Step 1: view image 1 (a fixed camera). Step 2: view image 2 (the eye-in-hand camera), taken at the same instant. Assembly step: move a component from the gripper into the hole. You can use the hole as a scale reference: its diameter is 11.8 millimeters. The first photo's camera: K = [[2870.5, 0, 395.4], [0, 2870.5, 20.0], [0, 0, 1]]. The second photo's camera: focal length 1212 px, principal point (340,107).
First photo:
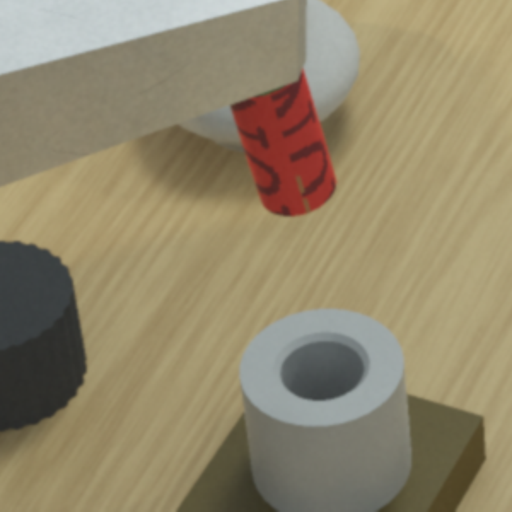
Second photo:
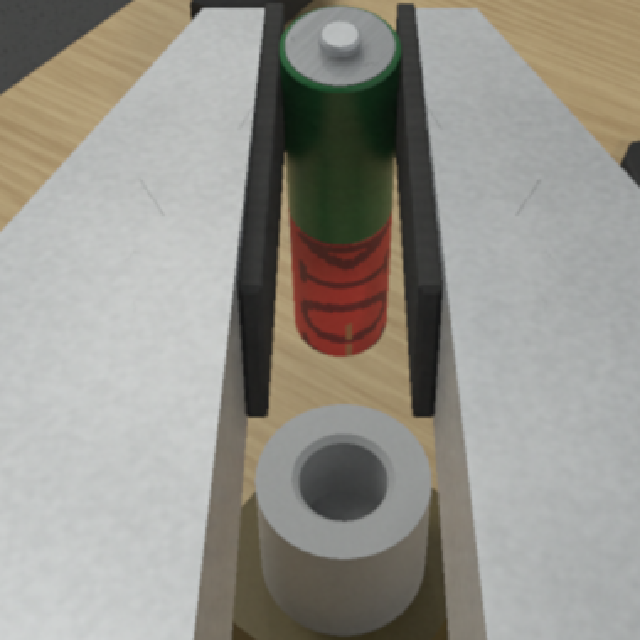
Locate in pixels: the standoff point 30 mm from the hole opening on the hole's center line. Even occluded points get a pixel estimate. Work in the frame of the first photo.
(304,205)
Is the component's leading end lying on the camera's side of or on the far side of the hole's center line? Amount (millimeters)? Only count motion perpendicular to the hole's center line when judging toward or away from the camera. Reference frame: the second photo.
0.5 mm to the camera's side
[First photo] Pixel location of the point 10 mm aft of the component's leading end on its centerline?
(281,136)
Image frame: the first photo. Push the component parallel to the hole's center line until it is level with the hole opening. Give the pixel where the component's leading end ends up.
(317,365)
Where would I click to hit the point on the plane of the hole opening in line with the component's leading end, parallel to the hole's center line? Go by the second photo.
(340,480)
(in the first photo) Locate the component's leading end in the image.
(298,190)
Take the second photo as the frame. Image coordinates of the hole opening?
(343,477)
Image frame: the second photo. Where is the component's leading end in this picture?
(340,318)
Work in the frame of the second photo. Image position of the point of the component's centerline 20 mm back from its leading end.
(340,212)
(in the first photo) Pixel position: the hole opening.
(321,366)
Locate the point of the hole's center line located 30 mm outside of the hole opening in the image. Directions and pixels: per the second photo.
(343,328)
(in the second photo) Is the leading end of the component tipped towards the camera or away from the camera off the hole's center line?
away
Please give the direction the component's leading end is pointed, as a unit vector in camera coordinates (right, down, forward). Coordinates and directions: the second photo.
[0.00, 0.66, 0.75]
